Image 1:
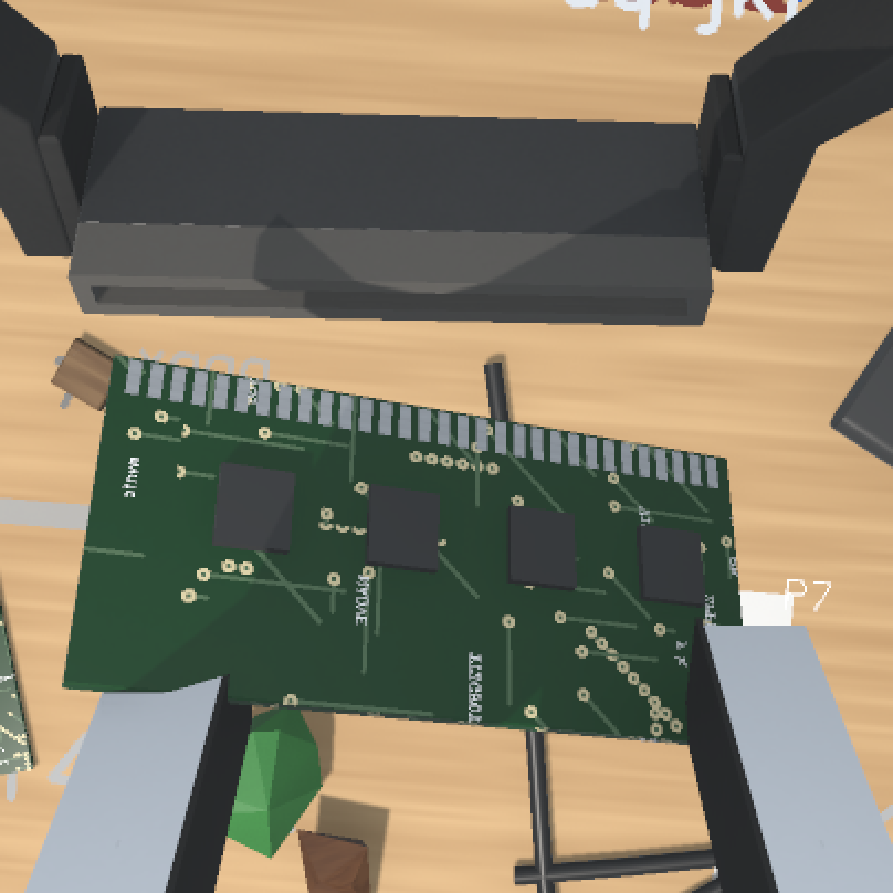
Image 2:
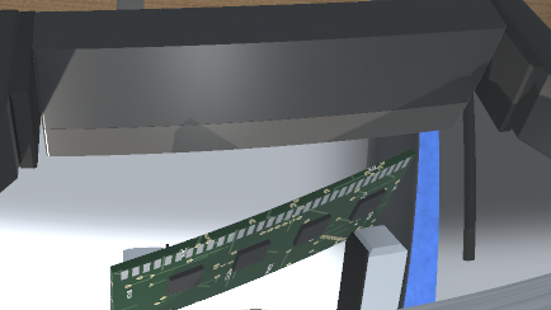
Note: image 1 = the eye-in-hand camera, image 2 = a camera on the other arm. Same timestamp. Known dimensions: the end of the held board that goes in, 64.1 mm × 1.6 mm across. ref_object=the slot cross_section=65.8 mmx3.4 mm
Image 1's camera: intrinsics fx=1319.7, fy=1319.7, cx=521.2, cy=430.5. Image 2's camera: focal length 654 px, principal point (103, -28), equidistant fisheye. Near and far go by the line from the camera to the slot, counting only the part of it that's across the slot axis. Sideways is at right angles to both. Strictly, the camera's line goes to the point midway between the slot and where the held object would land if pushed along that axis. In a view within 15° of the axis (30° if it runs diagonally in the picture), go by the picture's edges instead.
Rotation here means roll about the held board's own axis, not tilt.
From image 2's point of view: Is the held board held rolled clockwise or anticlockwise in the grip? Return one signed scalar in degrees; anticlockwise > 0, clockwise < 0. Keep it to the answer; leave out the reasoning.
18
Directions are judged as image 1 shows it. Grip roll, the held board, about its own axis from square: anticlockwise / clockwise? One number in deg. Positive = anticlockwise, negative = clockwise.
-18
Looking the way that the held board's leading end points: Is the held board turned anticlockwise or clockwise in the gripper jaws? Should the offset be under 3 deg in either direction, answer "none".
Clockwise
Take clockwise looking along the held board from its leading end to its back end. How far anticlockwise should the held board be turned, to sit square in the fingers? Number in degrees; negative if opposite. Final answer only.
-18
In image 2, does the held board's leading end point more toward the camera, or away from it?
Toward
